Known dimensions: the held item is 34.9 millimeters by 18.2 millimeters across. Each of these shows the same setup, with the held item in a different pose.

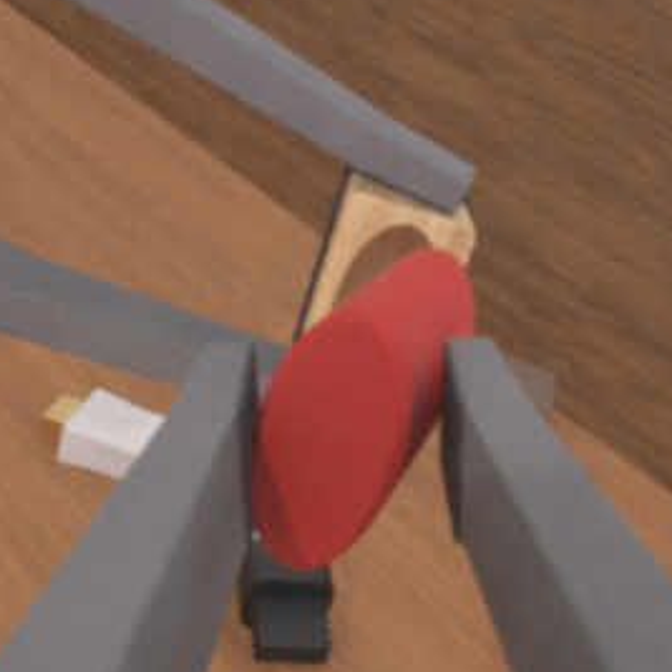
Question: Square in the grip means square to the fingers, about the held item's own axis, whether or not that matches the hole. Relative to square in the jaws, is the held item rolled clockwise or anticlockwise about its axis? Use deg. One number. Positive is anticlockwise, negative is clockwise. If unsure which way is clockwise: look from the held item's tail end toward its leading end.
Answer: -20
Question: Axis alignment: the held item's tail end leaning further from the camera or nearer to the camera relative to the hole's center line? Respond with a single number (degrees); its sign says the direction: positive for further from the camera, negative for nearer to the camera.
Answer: -7
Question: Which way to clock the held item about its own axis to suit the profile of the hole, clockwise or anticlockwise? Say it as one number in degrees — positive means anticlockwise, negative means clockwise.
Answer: 0
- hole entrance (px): (381, 313)

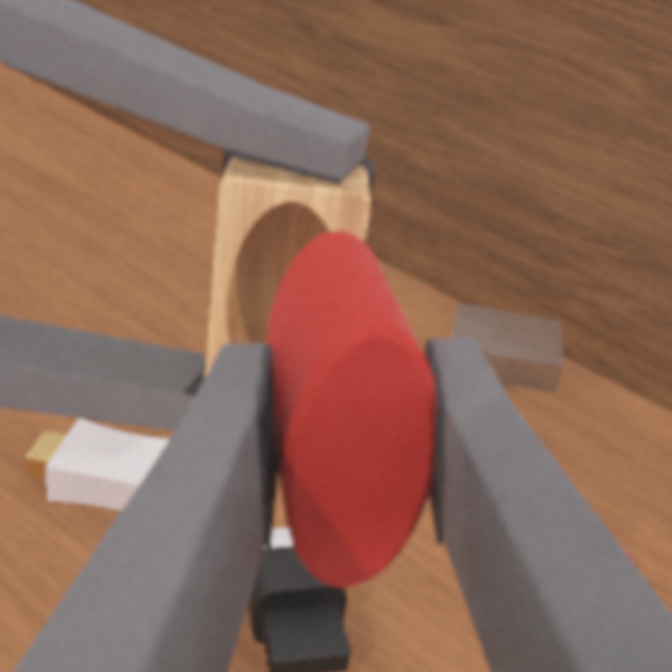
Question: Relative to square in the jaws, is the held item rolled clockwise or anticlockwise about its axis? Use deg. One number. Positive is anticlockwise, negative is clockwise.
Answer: -9
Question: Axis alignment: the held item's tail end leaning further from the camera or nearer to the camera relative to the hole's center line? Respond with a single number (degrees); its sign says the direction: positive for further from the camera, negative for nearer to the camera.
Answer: -1
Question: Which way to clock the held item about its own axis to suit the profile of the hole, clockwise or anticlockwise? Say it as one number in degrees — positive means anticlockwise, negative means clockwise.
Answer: 0
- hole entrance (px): (283, 305)

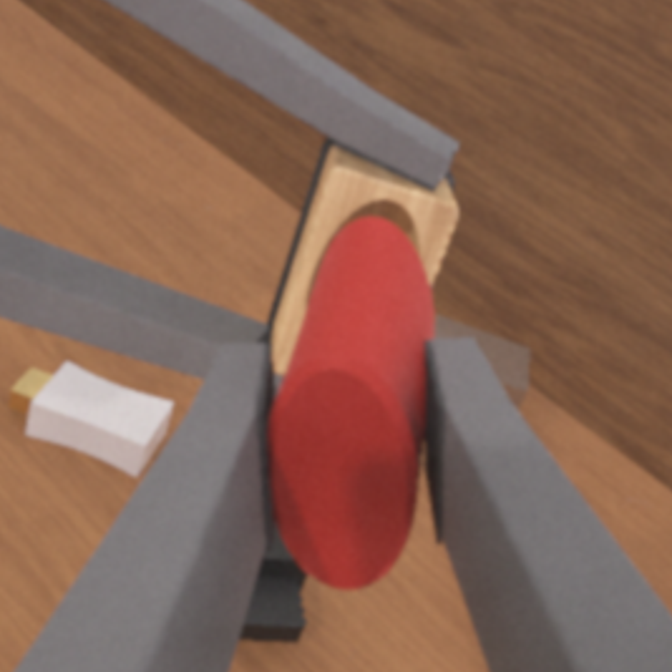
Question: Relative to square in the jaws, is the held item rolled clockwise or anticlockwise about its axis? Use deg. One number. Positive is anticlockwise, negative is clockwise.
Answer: 0
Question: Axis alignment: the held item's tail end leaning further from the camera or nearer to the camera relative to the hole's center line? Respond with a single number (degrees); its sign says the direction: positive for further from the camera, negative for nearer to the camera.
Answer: 6
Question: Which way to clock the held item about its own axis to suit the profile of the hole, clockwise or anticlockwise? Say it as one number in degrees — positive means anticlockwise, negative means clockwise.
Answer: -19
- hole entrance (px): (361, 291)

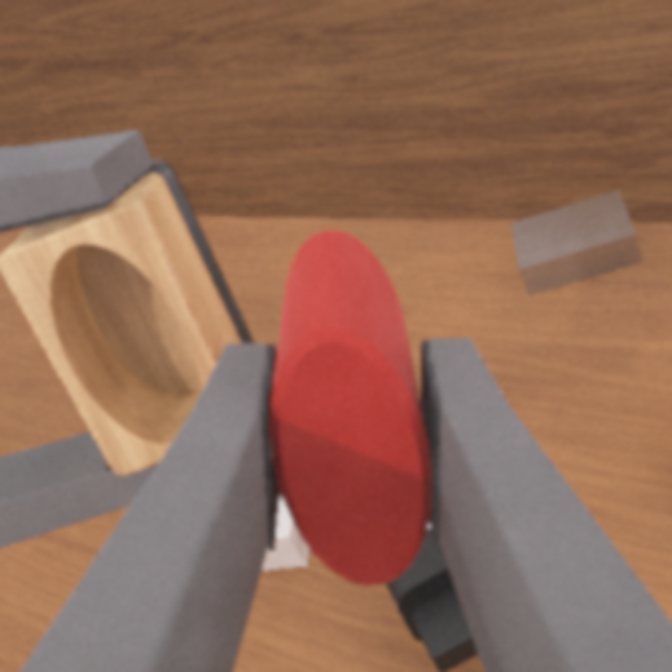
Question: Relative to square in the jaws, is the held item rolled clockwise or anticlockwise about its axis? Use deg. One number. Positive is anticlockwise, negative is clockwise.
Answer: 9
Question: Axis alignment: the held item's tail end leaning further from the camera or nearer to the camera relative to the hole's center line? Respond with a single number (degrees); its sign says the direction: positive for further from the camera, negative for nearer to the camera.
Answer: 0
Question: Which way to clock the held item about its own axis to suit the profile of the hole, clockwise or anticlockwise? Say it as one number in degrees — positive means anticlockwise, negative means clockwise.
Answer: 11
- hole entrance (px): (127, 348)

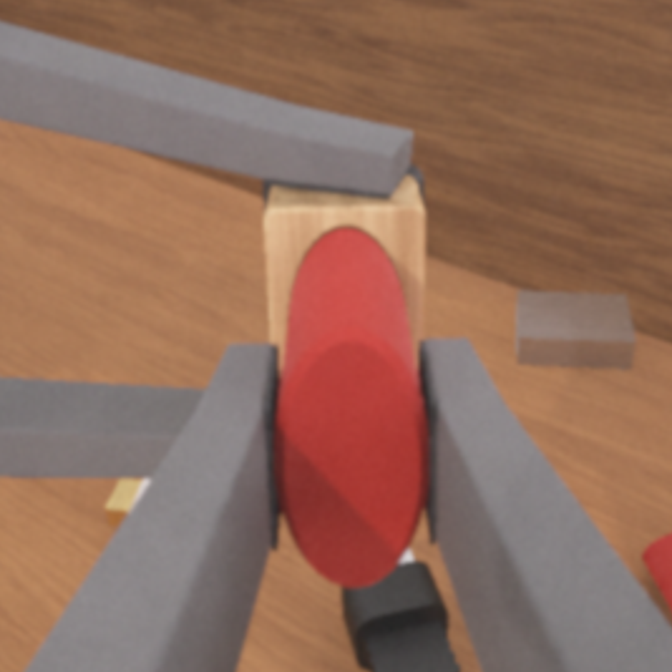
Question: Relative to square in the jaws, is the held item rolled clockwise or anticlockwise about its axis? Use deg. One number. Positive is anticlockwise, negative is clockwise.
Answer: 0
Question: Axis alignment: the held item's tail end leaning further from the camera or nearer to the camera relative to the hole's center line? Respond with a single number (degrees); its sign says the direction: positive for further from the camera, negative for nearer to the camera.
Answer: 0
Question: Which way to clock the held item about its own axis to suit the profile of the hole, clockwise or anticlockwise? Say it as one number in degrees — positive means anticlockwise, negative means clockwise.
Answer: 0
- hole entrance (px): (348, 336)
